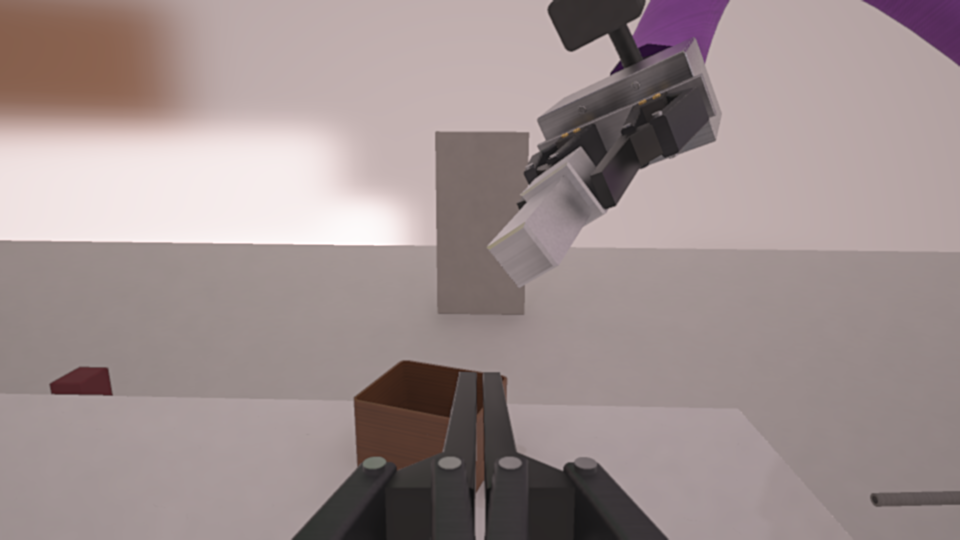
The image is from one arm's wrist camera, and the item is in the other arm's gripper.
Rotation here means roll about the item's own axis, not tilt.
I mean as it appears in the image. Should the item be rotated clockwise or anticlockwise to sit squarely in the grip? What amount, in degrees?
13 deg clockwise

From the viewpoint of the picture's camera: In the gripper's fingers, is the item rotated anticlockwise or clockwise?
anticlockwise

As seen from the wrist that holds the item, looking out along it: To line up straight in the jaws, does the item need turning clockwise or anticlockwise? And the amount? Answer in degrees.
13 deg anticlockwise

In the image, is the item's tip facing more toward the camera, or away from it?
toward

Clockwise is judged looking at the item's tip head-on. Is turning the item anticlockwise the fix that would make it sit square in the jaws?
no
